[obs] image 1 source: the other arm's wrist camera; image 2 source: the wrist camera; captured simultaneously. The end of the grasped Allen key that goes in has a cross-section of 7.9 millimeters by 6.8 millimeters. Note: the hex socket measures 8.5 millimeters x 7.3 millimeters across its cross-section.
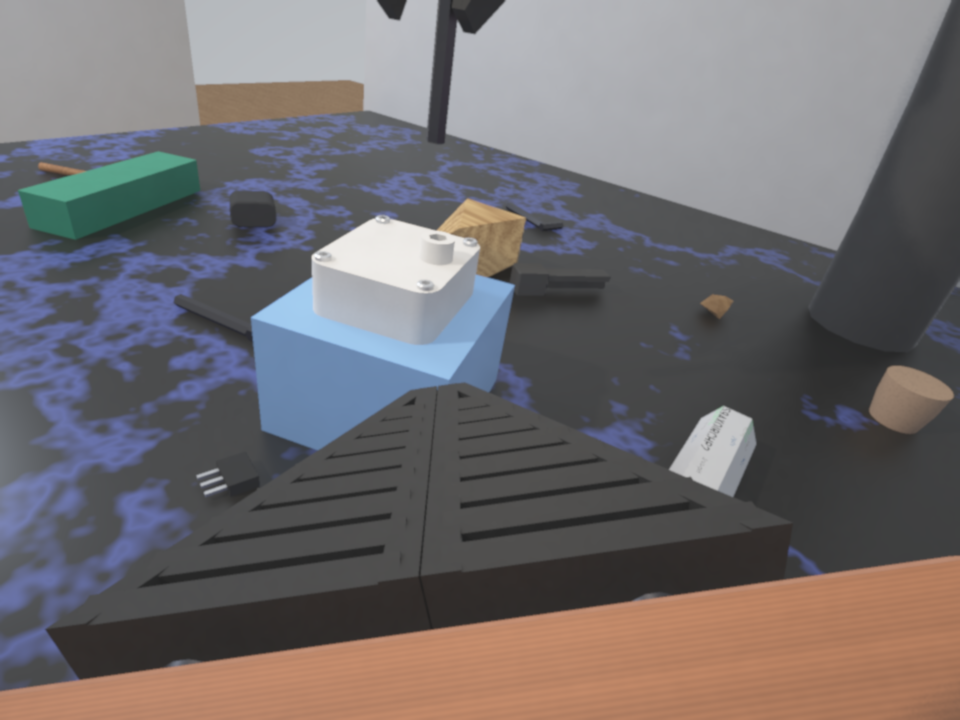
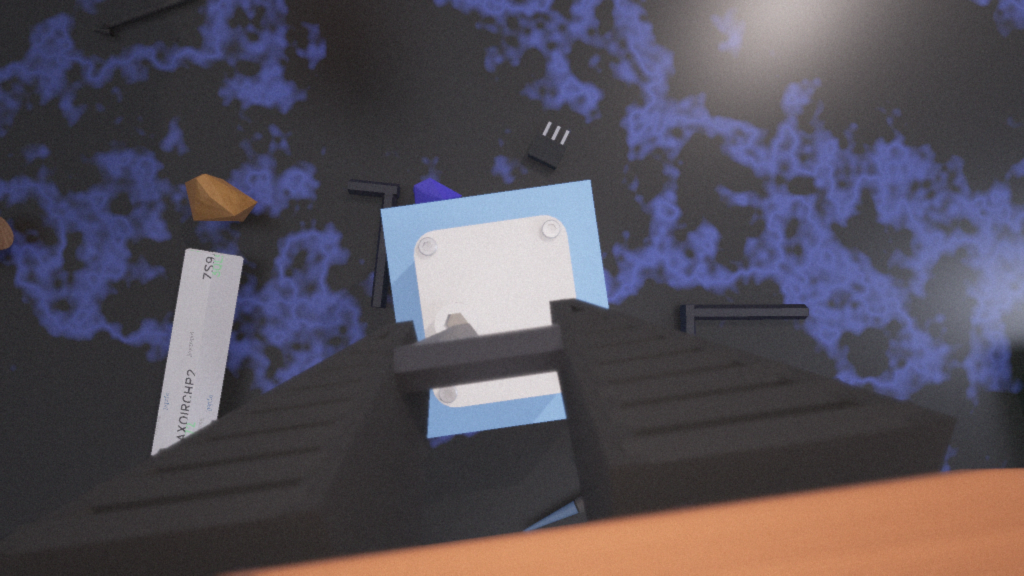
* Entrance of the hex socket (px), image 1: (438, 237)
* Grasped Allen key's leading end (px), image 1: (435, 142)
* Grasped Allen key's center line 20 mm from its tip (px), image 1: (440, 85)
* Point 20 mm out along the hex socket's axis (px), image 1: (443, 189)
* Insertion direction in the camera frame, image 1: [-0.14, 0.82, 0.55]
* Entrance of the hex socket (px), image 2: (455, 324)
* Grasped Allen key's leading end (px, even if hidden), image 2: (464, 336)
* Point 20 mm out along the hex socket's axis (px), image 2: (448, 327)
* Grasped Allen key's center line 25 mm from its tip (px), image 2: (452, 344)
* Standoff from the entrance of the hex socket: 3.67 cm
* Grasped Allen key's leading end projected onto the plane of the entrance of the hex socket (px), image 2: (474, 328)
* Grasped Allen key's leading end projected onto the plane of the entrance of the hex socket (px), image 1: (426, 232)
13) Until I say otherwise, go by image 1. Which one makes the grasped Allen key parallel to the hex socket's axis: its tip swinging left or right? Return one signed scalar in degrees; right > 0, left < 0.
0
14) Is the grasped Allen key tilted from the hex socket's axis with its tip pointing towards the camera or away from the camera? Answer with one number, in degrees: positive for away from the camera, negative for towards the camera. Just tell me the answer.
0
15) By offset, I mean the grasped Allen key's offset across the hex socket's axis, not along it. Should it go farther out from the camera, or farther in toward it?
Farther in toward the camera, 4.3 mm.
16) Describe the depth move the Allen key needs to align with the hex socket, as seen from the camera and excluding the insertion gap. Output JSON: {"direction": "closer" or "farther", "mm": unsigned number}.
{"direction": "closer", "mm": 4.3}
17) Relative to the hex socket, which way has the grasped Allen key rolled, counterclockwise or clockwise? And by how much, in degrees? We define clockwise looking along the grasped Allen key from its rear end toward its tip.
0 degrees
